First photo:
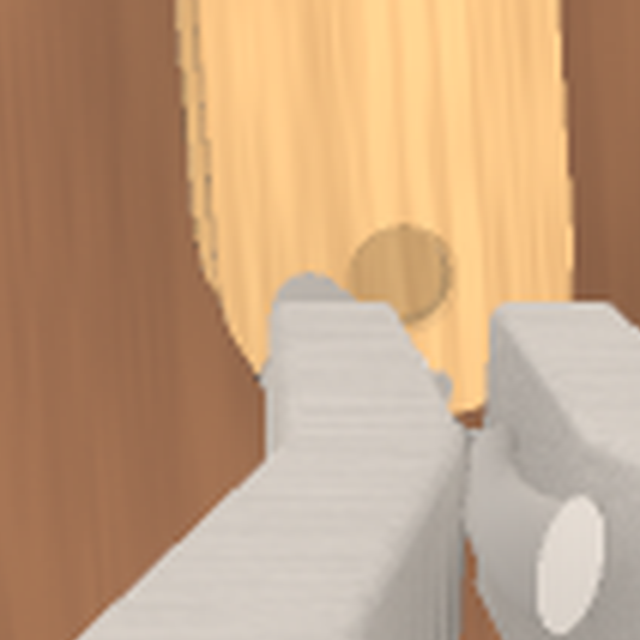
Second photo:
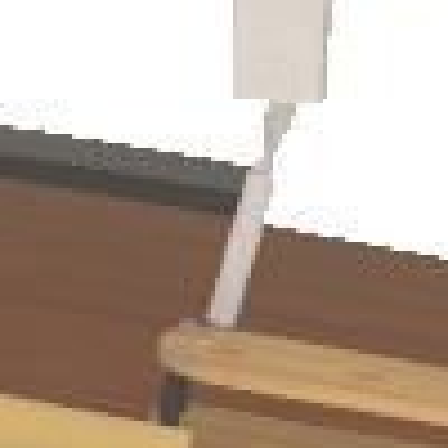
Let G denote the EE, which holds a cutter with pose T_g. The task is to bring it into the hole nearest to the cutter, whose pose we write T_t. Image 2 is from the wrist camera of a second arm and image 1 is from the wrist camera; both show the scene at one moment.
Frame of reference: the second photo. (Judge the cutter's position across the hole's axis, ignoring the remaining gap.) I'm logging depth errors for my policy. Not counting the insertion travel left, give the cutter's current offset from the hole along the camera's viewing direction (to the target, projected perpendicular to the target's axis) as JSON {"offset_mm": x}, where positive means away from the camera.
{"offset_mm": 9.6}

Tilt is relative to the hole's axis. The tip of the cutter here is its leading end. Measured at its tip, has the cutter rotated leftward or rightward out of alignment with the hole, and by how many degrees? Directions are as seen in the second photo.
Leftward, 6°
